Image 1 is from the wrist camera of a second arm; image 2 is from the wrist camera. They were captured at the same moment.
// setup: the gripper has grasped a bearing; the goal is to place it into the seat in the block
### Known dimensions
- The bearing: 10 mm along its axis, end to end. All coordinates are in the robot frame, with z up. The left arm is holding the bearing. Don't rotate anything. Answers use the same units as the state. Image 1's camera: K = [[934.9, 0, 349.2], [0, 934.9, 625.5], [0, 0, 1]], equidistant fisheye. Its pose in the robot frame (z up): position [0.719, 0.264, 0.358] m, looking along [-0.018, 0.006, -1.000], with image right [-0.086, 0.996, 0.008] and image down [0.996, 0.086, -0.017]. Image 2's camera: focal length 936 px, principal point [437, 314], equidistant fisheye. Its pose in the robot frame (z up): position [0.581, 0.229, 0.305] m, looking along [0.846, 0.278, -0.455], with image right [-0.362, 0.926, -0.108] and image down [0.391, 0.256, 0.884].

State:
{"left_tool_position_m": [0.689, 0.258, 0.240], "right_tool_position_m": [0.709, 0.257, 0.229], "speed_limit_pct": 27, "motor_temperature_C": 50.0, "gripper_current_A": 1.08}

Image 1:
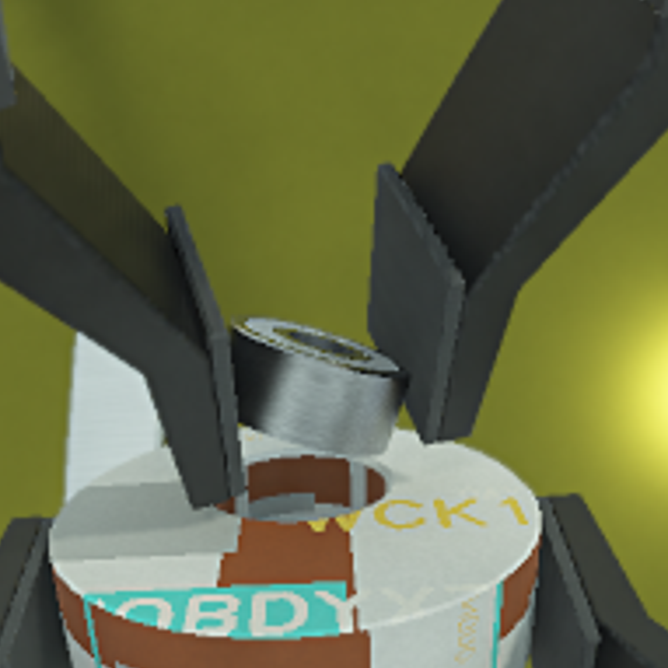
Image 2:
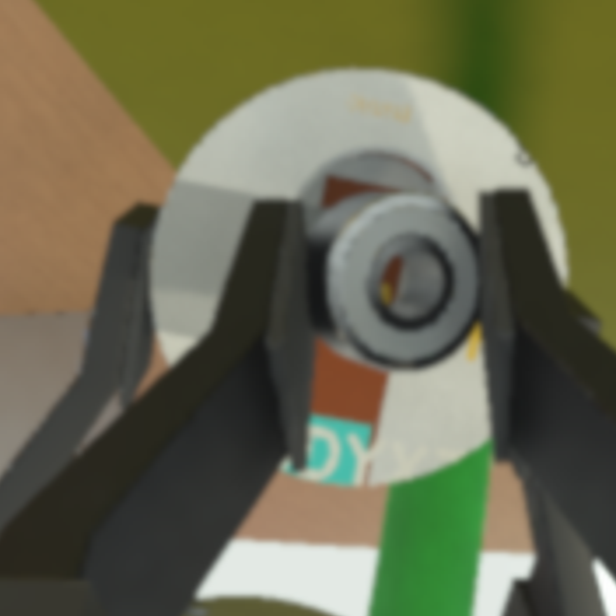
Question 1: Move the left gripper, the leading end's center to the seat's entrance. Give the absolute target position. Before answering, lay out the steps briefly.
Now at [0.689, 0.258, 0.240]
Move by [0.006, 0.000, -0.011]
x: 0.689 + 0.006 = 0.695
y: 0.258 + 0.000 = 0.258
z: 0.240 - 0.011 = 0.229
=> [0.695, 0.258, 0.229]
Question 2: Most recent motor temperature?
50.0 C
